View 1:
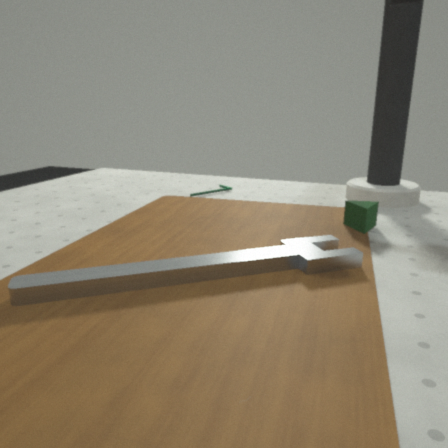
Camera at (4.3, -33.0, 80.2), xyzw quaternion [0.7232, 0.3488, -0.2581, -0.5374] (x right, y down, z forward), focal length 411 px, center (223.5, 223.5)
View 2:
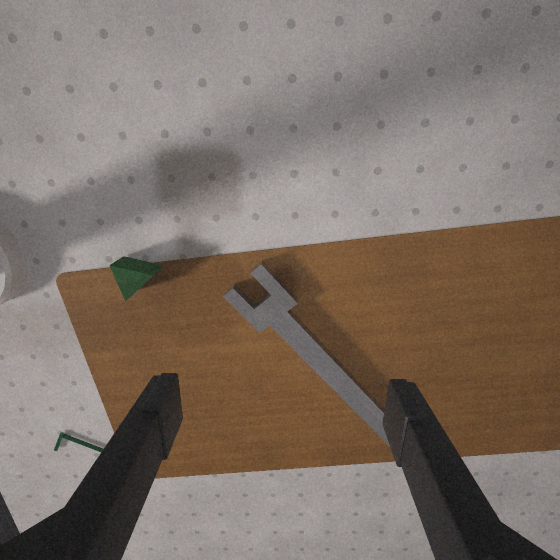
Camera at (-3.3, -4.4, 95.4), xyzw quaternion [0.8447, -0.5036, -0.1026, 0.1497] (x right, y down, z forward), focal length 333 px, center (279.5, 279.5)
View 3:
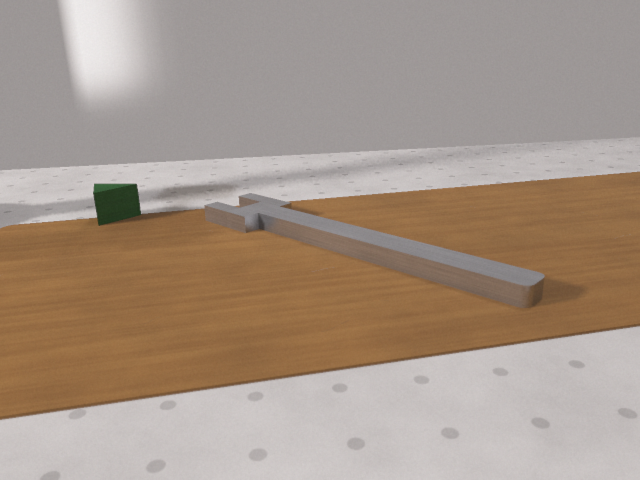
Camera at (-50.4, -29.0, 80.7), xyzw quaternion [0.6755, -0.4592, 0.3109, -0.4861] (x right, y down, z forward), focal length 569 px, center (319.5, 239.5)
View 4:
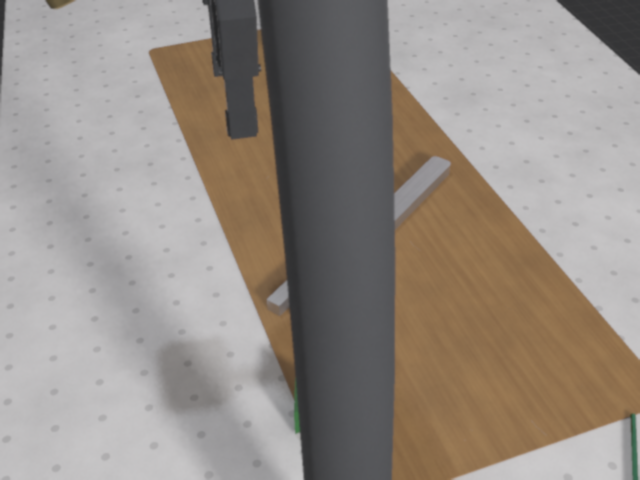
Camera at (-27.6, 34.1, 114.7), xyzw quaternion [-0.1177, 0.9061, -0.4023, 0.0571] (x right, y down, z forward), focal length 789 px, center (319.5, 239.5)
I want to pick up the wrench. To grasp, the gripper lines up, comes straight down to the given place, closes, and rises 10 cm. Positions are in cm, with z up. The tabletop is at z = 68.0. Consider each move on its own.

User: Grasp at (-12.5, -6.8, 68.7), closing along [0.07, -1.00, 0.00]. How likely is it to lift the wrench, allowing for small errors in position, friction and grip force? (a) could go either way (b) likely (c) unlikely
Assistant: c

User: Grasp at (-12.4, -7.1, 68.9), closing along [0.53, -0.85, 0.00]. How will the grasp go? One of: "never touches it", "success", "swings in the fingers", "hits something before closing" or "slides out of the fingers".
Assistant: swings in the fingers

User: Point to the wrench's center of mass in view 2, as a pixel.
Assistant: (323, 361)
